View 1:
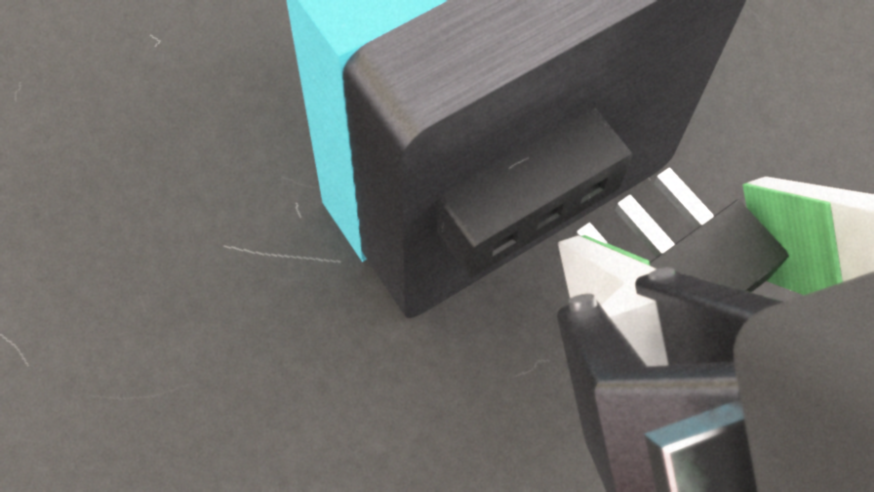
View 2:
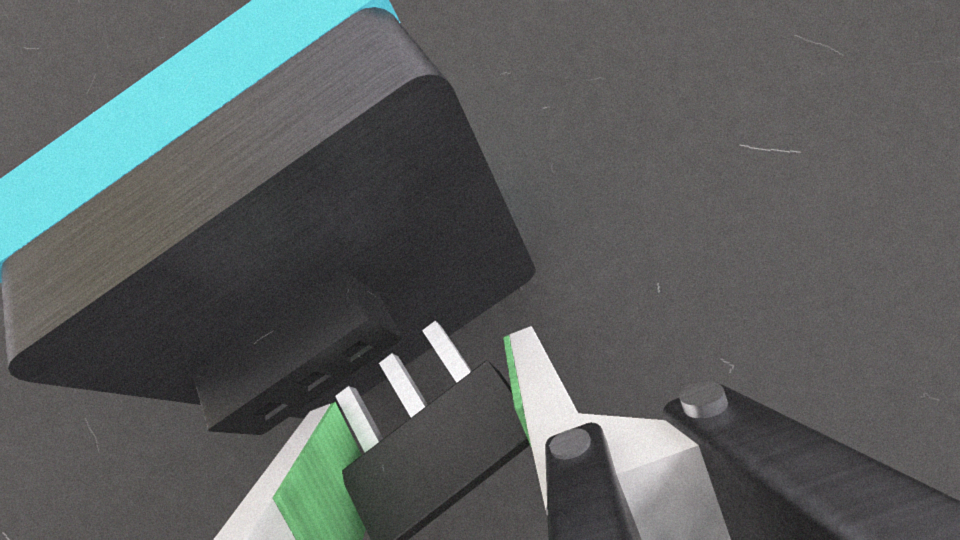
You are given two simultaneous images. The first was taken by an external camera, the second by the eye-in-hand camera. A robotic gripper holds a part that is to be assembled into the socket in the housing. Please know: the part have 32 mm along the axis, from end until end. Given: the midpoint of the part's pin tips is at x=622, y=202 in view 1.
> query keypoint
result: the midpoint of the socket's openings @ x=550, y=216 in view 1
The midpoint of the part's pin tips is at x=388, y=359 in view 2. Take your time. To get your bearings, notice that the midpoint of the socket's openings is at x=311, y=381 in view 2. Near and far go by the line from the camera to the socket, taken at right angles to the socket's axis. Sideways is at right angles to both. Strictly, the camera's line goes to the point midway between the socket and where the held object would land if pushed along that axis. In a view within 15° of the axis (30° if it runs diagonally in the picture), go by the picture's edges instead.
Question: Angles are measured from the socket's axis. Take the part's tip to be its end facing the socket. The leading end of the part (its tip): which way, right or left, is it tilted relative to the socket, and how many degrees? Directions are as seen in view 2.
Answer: Left, 3.9°
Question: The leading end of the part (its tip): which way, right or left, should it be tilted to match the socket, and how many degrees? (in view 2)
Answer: Right, 3.9°
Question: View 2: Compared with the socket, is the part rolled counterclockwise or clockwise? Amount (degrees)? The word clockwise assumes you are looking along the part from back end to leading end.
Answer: 2.3° clockwise
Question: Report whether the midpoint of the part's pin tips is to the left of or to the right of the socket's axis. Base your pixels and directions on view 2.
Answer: right
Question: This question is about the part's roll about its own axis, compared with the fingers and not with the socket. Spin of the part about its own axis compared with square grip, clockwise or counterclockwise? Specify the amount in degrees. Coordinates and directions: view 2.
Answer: 0.7° counterclockwise
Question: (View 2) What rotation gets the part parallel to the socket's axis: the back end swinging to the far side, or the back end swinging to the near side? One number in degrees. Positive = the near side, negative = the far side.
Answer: -0.6
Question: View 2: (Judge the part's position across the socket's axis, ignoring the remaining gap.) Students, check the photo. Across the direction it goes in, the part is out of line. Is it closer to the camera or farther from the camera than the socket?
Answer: Closer
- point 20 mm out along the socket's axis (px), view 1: x=604, y=287
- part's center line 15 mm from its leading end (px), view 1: x=666, y=252
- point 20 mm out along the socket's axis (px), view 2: x=344, y=463
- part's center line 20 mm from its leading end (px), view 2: x=434, y=435
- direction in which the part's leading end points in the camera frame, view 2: [-0.56, -0.71, 0.43]
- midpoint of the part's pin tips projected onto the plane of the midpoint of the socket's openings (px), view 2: x=380, y=342
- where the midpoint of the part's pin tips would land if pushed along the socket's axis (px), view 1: x=609, y=186
